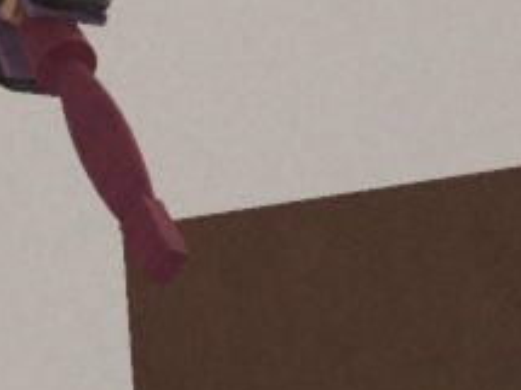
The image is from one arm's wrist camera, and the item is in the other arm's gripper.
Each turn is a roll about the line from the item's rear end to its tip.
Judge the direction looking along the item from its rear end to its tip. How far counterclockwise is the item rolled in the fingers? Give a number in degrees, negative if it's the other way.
13
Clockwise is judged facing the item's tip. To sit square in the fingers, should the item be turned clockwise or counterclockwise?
counterclockwise
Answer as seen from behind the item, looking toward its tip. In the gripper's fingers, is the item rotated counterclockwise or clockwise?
counterclockwise
